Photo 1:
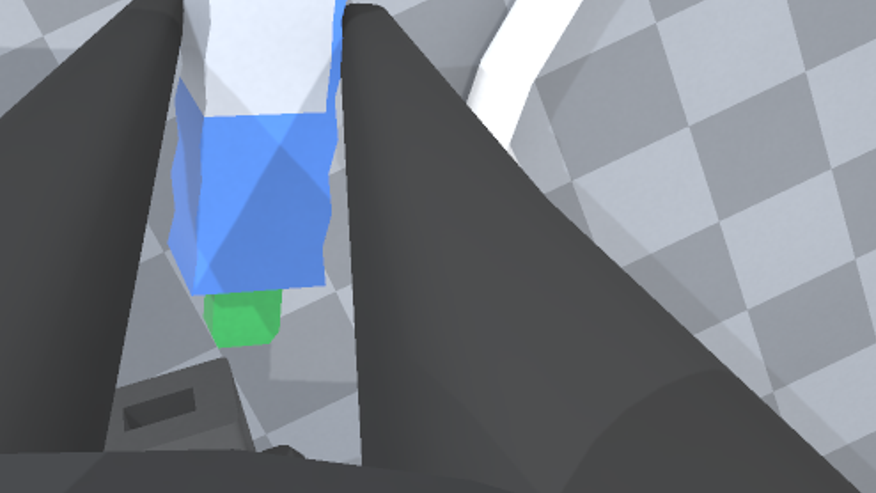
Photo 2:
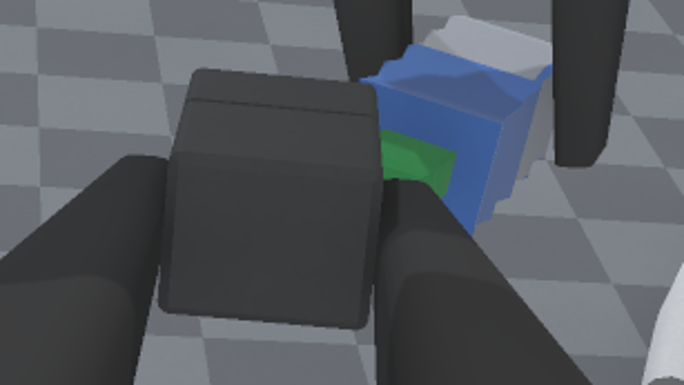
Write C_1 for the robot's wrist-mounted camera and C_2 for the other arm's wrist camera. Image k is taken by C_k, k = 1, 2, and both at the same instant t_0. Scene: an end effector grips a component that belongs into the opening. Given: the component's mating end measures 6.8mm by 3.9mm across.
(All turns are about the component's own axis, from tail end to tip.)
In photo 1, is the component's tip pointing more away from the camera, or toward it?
Away
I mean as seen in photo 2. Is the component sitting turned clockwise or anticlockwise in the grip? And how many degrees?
Clockwise, 16 degrees
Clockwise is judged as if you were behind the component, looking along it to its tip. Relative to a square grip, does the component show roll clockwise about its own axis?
No
